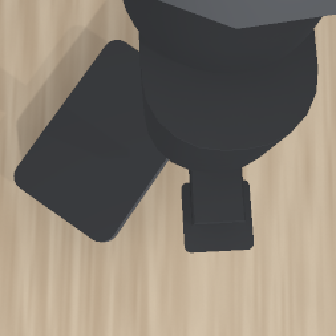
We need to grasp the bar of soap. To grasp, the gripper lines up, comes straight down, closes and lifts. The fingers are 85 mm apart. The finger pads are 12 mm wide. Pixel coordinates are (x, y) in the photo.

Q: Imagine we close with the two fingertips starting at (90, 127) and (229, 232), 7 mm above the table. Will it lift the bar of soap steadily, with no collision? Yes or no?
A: No
